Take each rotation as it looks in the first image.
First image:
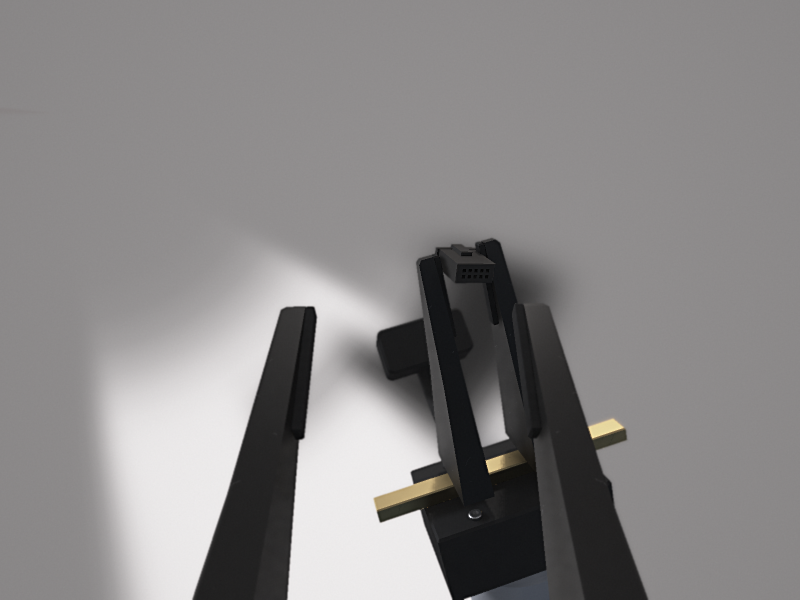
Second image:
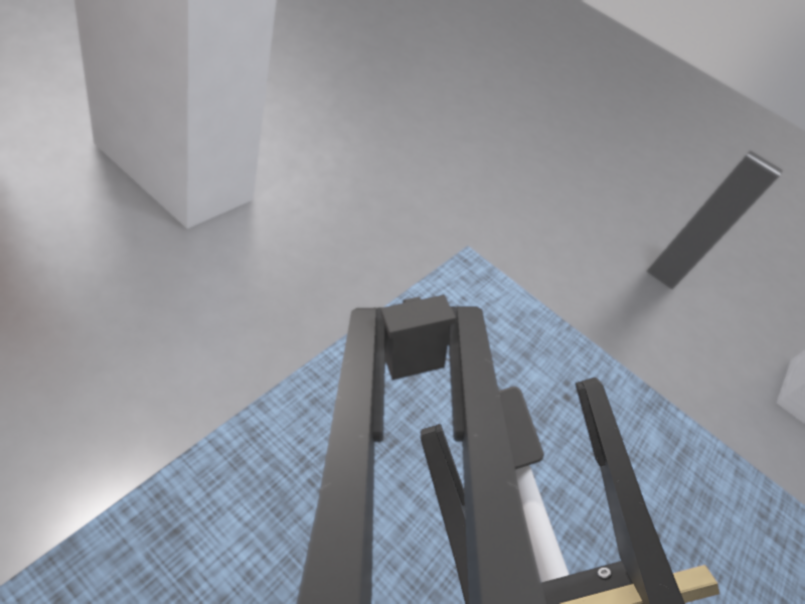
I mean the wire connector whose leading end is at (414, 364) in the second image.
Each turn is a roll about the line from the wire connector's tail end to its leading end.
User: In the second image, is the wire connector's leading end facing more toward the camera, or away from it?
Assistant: away

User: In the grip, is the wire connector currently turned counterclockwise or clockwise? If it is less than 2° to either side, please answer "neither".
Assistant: clockwise
